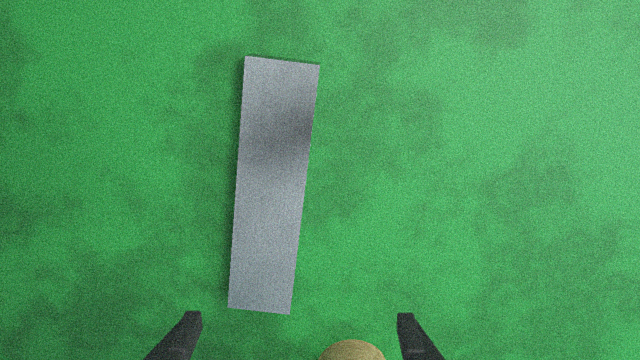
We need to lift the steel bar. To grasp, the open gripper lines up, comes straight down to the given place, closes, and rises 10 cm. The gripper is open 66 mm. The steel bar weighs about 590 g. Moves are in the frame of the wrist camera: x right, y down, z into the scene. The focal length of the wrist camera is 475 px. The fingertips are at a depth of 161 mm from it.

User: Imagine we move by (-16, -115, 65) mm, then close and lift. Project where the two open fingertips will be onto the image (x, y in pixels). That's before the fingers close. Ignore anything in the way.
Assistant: (202, 38) and (340, 38)

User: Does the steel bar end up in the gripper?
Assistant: No

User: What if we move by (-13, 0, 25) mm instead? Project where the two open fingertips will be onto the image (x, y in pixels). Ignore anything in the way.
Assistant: (185, 300) and (352, 302)

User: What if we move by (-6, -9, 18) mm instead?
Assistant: (197, 281) and (371, 282)

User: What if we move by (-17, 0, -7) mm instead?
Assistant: (143, 326) and (346, 328)

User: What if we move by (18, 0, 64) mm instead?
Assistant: (273, 280) and (412, 281)
